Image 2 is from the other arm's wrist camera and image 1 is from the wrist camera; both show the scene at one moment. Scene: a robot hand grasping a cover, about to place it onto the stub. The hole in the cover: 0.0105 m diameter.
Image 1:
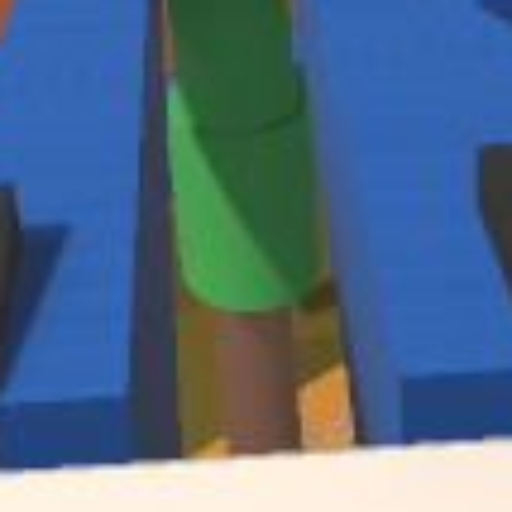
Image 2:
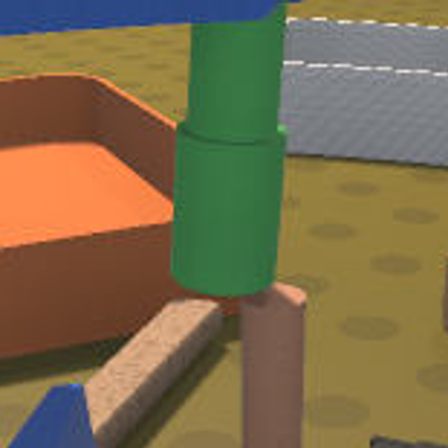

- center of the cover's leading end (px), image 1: (251, 268)
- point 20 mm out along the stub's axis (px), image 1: (233, 104)
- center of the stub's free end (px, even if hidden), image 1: (245, 240)
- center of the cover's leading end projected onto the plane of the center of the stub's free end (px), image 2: (223, 290)
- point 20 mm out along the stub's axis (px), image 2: (274, 168)
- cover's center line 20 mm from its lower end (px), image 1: (238, 120)
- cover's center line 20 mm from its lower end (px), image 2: (230, 148)
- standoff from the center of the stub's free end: 2.5 mm
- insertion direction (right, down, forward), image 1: [0.11, 0.88, 0.47]
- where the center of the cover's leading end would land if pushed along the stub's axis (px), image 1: (253, 285)
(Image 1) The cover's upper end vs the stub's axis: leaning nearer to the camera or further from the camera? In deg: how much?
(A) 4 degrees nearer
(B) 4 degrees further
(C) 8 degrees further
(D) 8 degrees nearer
B
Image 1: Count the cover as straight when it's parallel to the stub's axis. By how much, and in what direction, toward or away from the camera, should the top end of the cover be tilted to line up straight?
4° toward the camera
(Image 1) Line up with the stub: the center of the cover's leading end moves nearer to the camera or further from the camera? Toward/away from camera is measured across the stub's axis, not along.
further
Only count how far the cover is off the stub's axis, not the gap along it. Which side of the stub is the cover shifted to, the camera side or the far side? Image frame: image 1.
The camera side, 8.0 mm.
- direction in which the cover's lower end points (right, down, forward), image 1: [0.11, 0.91, 0.40]
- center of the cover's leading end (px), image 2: (222, 275)
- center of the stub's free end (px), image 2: (273, 296)
